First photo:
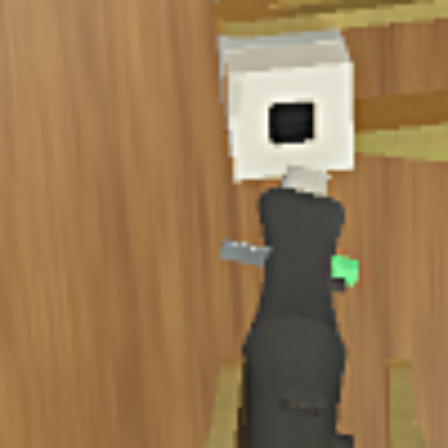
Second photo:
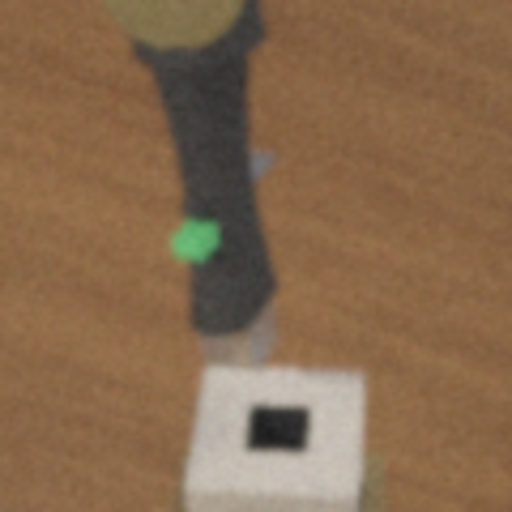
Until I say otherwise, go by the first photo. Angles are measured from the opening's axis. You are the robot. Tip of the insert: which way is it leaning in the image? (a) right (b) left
a
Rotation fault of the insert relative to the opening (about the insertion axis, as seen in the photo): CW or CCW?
CW
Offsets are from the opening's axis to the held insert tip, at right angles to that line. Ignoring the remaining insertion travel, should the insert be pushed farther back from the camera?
No.
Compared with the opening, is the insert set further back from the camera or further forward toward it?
Further back
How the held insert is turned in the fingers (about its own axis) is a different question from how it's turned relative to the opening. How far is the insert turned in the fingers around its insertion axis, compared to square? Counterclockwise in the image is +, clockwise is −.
-17°
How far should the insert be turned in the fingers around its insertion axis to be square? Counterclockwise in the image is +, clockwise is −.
17°
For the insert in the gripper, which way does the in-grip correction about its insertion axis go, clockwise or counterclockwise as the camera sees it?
counterclockwise
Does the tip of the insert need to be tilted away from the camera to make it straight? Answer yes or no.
yes
